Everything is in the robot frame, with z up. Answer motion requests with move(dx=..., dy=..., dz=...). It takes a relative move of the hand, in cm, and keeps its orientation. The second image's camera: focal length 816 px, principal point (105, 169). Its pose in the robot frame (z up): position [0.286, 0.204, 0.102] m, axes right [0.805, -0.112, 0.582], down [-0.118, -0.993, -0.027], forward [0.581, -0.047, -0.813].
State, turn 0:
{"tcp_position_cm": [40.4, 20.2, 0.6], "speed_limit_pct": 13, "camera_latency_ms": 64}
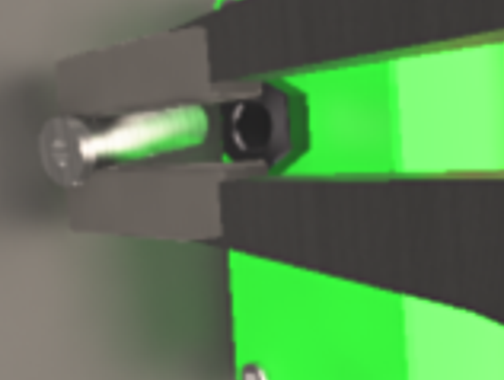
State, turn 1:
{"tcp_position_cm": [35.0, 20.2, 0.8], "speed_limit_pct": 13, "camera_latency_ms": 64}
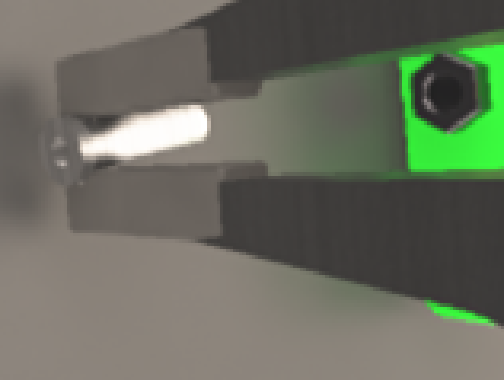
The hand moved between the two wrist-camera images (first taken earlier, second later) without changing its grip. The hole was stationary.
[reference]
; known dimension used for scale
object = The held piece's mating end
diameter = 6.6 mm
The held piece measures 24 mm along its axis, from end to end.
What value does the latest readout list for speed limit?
13%
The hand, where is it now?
[35.0, 20.2, 0.8]
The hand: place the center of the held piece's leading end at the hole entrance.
move(dx=6.2, dy=0.0, dz=0.2)
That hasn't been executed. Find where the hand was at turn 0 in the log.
[40.4, 20.2, 0.6]
